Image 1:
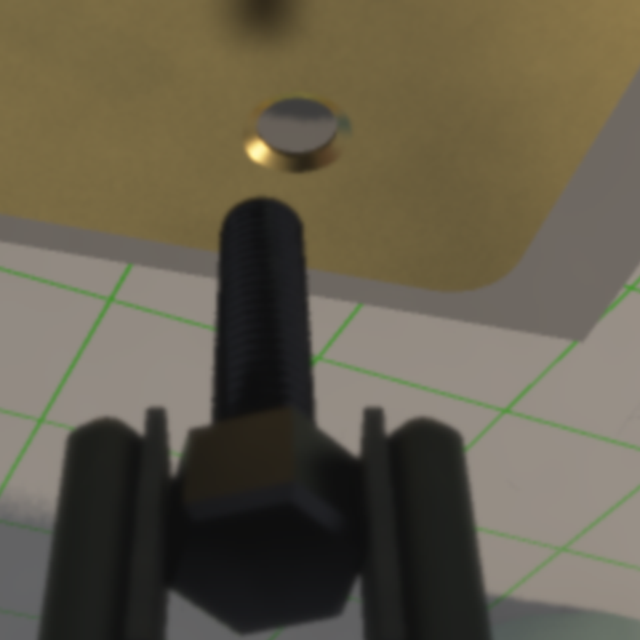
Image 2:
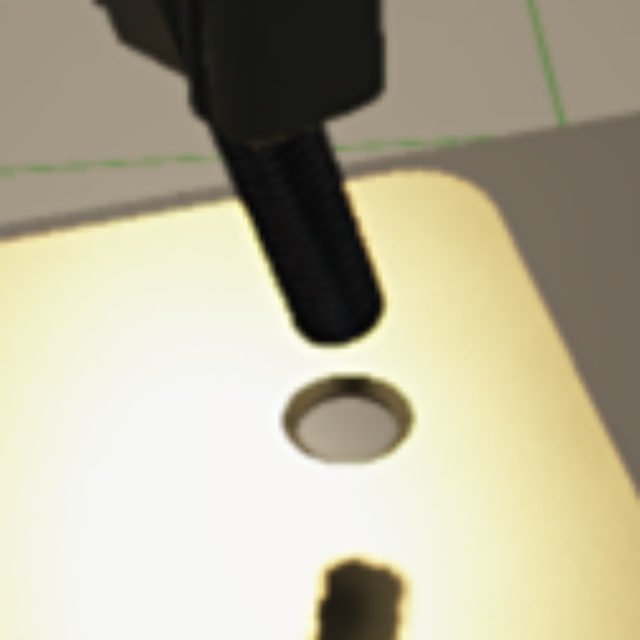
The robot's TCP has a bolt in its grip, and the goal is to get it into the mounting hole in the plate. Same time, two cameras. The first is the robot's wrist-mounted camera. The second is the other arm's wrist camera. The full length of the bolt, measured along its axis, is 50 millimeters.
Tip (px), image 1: (261, 230)
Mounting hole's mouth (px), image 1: (297, 134)
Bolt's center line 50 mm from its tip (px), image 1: (265, 571)
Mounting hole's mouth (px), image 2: (347, 418)
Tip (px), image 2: (340, 313)
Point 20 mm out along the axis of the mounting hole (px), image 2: (343, 274)
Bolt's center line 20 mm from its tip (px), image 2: (285, 172)
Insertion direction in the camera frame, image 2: [-0.02, 0.70, 0.71]
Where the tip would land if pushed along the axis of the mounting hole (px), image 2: (344, 455)
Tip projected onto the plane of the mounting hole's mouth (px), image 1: (261, 117)

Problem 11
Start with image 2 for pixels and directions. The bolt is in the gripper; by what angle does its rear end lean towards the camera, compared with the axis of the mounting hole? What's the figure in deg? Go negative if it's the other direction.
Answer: 6.6

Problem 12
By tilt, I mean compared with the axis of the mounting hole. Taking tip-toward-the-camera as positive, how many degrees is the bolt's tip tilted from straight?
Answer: -6.6 degrees

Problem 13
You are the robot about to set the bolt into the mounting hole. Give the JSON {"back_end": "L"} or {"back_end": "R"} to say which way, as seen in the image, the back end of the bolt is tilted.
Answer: {"back_end": "L"}

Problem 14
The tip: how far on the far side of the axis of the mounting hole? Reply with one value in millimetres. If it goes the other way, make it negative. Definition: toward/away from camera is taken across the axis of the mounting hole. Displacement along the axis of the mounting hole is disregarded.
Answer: -5.5

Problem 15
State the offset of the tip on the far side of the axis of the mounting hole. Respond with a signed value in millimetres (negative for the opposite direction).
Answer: -5.5

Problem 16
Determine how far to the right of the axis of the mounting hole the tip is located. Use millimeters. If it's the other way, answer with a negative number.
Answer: -0.4
